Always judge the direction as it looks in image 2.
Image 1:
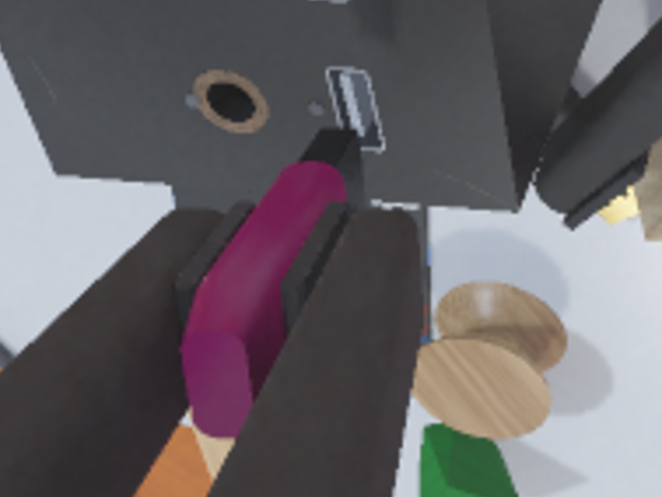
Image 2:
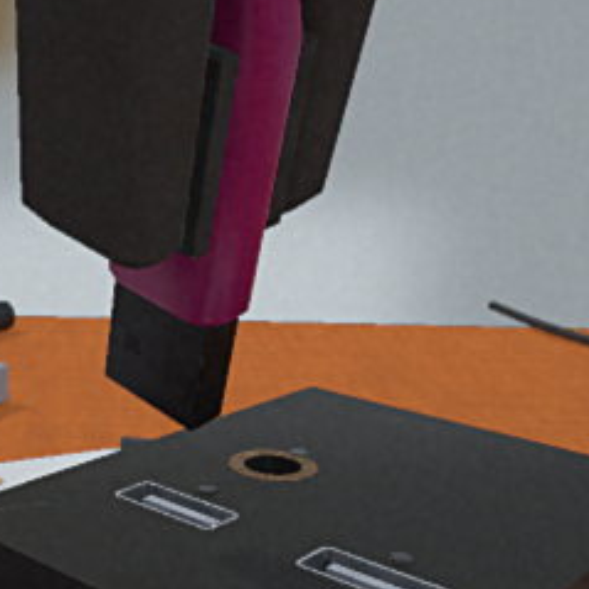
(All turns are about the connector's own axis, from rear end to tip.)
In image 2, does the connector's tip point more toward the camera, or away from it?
away
